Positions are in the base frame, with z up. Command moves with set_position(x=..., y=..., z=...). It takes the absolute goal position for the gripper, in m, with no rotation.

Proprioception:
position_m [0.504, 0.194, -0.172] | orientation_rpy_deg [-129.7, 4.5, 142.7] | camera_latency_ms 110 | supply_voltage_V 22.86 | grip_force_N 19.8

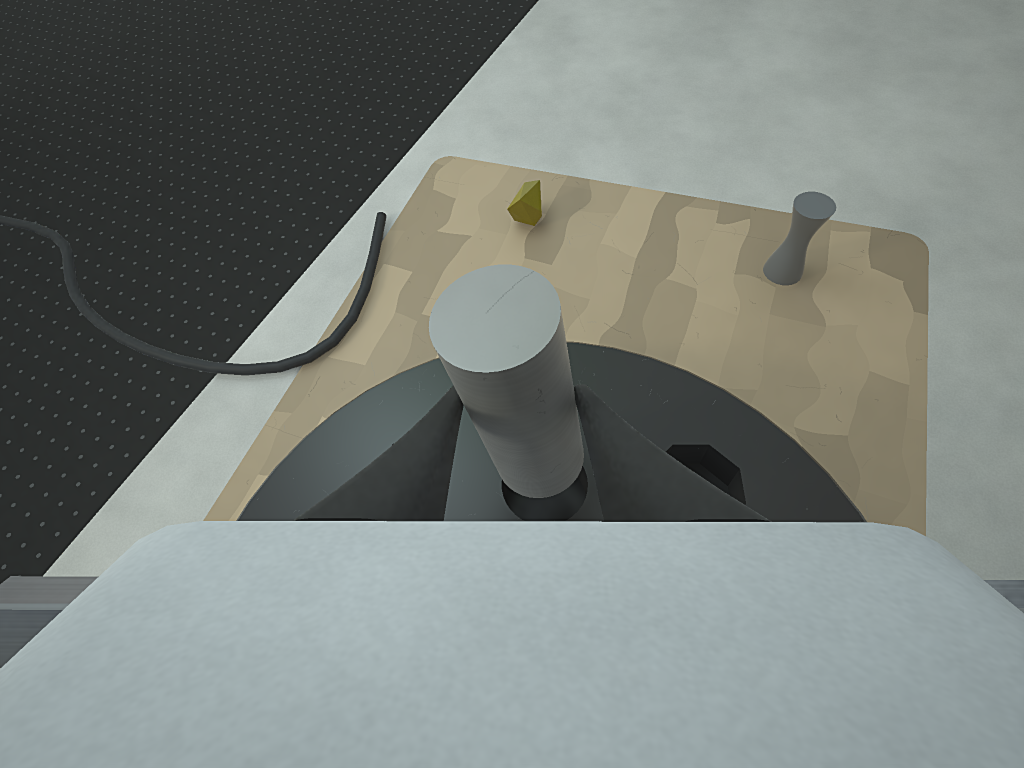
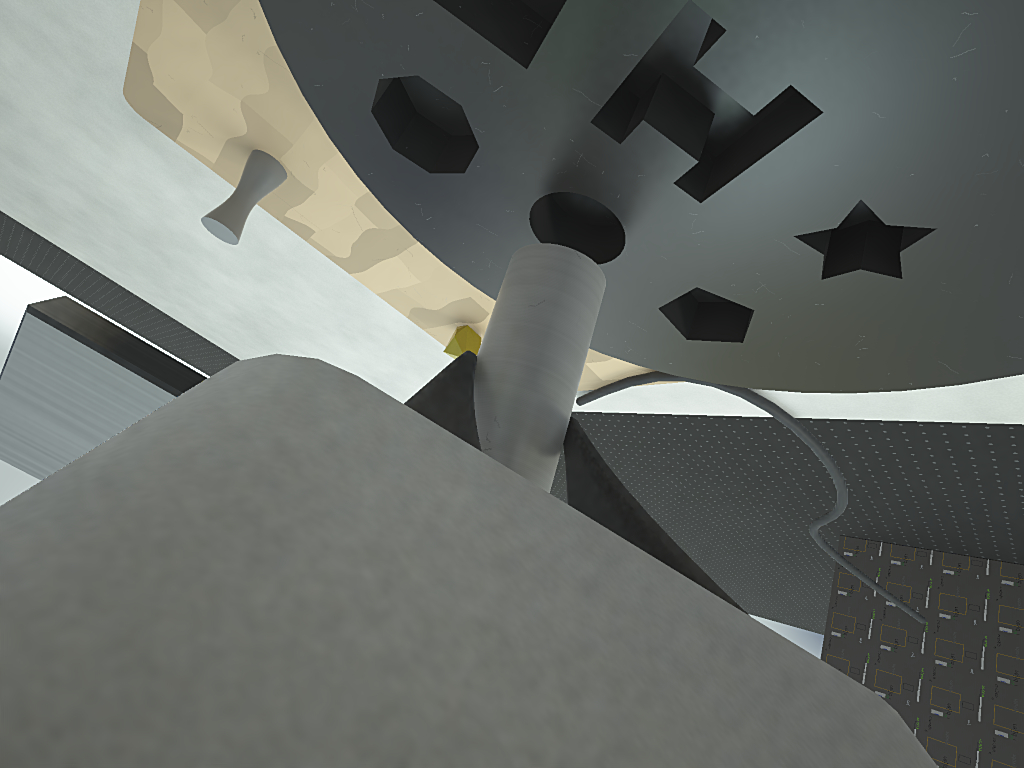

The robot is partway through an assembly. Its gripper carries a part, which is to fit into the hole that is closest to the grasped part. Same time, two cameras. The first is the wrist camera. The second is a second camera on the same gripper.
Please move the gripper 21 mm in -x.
set_position(x=0.483, y=0.194, z=-0.172)
